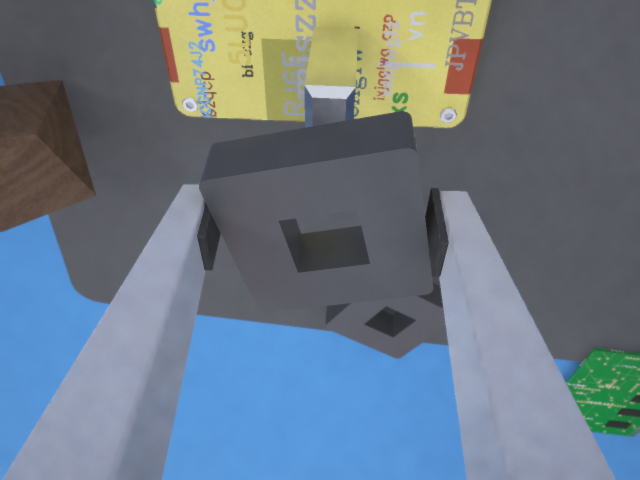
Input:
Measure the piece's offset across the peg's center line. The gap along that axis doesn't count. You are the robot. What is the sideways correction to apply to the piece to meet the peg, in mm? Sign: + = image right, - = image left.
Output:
-1.6 mm

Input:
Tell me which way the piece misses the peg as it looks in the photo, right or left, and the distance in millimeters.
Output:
Right, 1.6 millimeters

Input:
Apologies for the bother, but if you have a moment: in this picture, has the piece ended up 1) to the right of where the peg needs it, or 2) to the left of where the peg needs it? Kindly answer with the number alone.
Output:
1

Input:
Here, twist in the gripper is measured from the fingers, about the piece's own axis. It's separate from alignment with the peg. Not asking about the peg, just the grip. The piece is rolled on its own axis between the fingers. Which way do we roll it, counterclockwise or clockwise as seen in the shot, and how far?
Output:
Clockwise, 12.9°

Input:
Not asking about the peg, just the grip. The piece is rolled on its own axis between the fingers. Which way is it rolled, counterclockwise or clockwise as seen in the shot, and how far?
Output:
Counterclockwise, 12.9°

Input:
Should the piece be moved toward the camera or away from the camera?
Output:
toward the camera

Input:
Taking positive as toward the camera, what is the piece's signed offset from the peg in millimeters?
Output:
-10.4 mm

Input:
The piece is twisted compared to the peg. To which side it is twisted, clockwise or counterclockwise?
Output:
Counterclockwise

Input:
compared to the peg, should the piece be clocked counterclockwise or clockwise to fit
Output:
clockwise

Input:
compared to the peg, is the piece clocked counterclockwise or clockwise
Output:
counterclockwise

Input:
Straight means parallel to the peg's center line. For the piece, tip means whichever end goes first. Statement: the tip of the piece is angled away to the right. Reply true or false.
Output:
false
